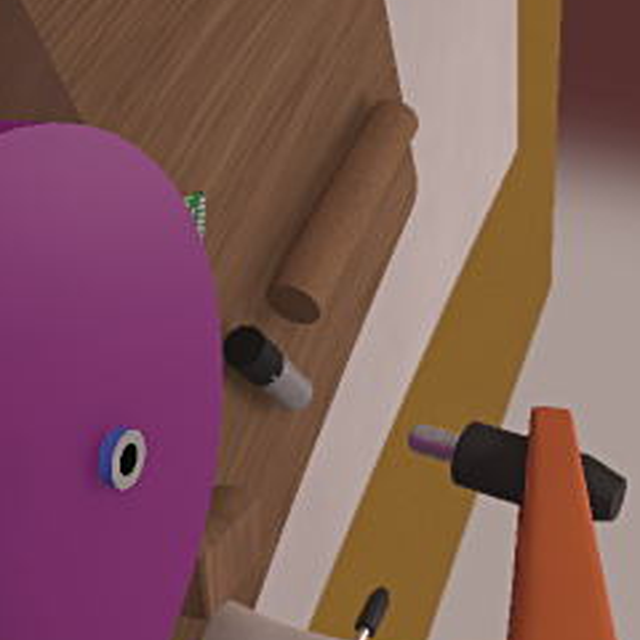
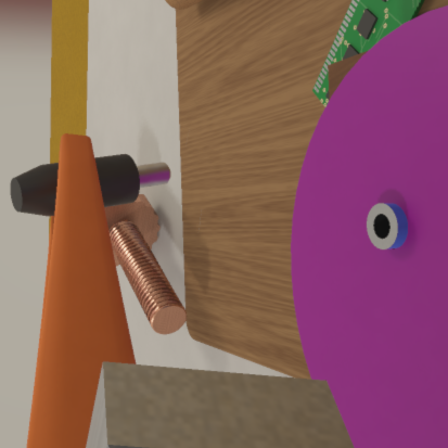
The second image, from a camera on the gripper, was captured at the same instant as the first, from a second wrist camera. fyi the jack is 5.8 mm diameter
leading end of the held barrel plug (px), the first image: (413, 436)
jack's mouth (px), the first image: (128, 459)
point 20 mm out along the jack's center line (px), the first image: (226, 484)
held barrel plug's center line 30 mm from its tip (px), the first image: (566, 484)
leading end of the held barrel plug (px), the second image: (166, 172)
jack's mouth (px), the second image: (381, 226)
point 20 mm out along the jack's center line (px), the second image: (305, 228)
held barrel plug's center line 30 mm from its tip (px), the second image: (55, 189)
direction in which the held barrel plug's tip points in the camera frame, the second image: [0.90, -0.13, 0.41]
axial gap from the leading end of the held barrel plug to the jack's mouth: 43.8 mm
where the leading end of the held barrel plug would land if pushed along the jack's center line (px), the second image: (322, 171)
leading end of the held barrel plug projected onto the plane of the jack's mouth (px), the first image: (202, 390)

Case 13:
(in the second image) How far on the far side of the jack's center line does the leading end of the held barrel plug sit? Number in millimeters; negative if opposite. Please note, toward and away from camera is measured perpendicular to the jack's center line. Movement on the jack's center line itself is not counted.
+22.7

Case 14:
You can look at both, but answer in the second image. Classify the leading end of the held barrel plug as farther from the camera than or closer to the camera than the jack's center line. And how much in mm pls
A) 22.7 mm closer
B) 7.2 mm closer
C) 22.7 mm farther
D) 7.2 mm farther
C

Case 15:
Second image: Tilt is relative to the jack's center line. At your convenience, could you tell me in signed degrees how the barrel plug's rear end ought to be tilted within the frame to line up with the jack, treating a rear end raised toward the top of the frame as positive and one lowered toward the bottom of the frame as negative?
+7°

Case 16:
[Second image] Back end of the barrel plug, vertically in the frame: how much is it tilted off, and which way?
7°, down

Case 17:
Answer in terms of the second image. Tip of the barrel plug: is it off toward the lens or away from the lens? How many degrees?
Away from the lens, 9°
